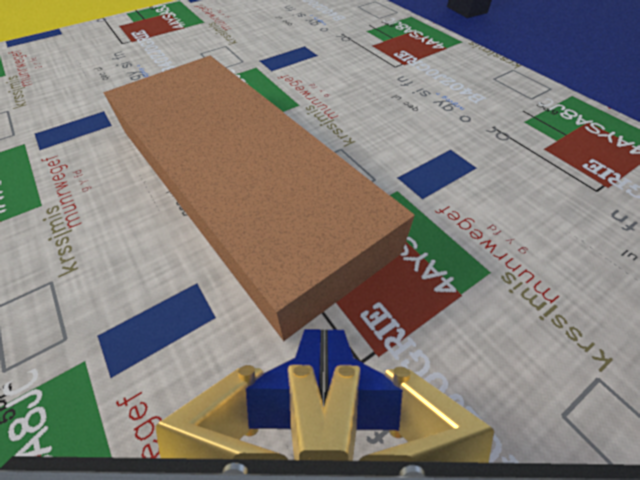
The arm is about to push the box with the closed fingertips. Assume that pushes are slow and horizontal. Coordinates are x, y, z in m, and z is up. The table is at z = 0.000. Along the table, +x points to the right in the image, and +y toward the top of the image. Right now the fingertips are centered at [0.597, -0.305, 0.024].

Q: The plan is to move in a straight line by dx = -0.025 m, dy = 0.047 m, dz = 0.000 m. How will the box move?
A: It slides along with almost no turn.

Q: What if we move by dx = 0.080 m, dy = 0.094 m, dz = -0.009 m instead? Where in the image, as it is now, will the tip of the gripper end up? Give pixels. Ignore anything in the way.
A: [472, 179]
